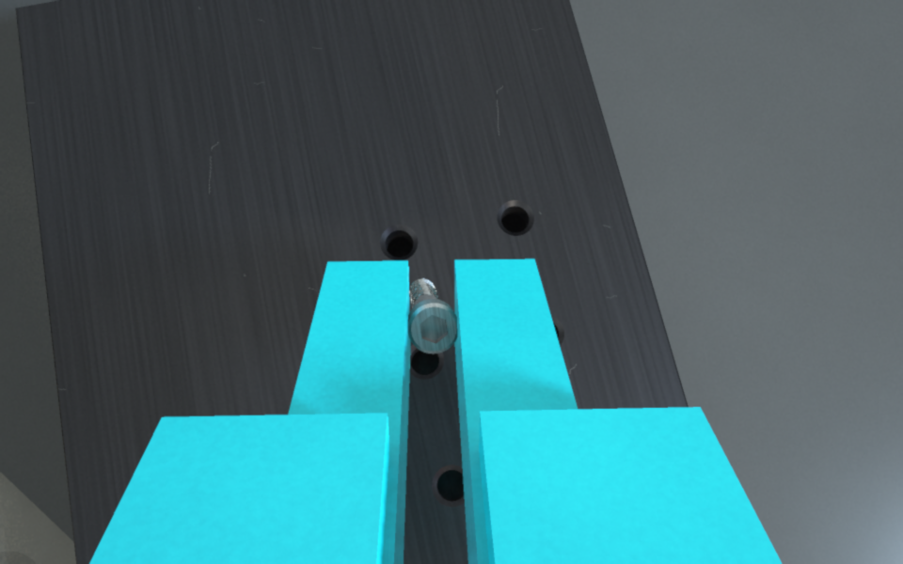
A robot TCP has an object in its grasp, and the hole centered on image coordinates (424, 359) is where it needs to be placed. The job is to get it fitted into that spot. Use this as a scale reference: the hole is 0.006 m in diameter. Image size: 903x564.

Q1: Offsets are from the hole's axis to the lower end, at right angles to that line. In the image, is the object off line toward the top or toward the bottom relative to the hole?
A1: Toward the top
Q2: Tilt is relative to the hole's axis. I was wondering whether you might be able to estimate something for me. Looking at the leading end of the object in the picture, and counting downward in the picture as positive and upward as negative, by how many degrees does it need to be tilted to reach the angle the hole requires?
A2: +22°
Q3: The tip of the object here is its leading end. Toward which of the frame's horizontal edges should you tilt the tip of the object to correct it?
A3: Toward the bottom edge
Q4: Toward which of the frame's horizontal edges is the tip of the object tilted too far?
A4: Toward the top edge
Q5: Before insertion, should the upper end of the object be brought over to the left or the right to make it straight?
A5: left
